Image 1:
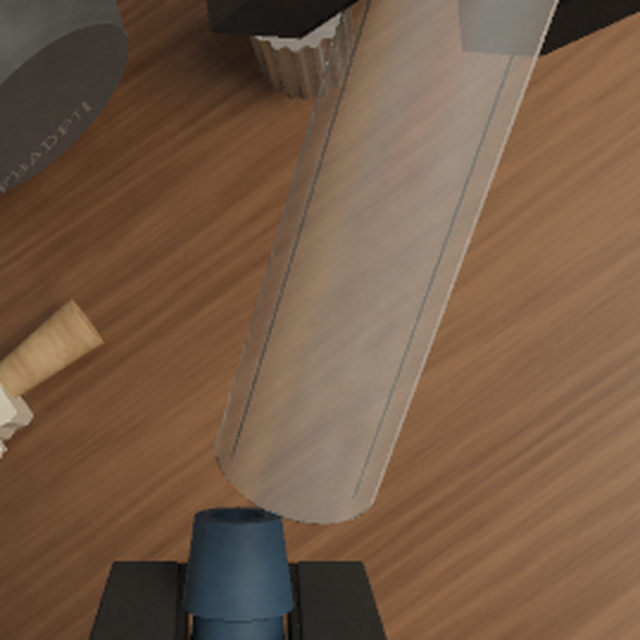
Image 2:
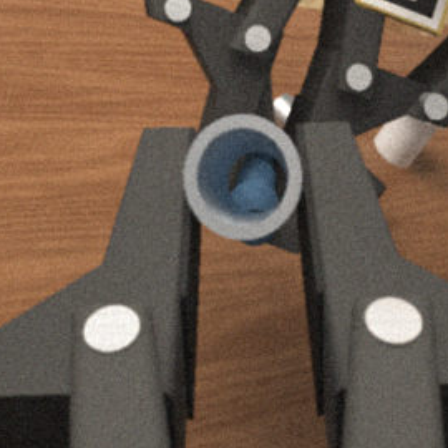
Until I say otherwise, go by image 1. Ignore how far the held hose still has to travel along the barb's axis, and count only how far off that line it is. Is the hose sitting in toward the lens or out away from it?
in
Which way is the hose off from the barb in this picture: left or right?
right
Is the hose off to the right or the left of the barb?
It's off to the right.
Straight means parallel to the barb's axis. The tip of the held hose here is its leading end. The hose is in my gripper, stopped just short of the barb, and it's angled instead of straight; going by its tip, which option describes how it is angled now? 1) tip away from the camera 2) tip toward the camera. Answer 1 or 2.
1
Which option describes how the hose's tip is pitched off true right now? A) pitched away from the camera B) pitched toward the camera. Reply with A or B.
A
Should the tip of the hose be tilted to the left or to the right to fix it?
The tip should be tilted to the right.
